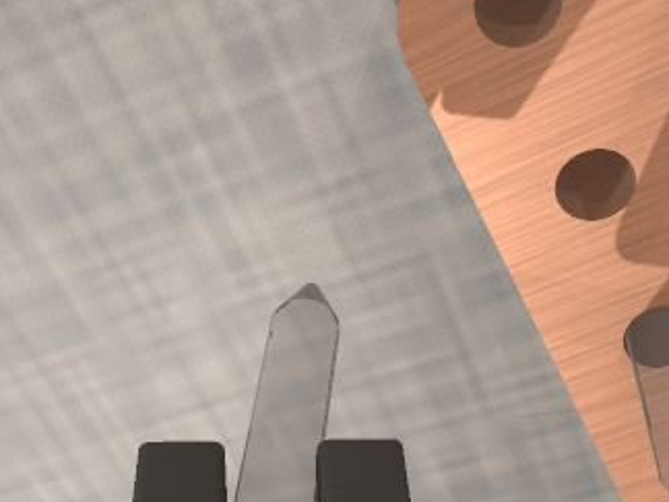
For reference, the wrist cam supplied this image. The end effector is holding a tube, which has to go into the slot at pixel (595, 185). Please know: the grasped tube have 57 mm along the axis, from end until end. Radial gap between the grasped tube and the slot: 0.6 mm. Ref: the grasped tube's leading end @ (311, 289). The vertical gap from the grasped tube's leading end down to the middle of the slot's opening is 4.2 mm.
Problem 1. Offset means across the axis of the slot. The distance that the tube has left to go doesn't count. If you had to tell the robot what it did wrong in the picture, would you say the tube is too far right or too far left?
I'd say it's too far left.

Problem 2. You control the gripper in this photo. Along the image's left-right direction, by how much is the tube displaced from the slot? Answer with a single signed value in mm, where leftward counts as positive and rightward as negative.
+41 mm

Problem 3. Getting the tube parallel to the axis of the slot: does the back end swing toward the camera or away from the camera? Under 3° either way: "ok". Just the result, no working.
toward

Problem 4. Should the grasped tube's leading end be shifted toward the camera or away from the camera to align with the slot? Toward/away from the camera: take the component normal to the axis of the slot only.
toward
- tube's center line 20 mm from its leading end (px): (296, 376)
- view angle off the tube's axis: 36°
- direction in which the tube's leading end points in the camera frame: [0.12, -0.67, 0.73]
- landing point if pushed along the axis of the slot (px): (313, 275)
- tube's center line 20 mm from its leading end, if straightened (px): (302, 368)
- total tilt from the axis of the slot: 5°
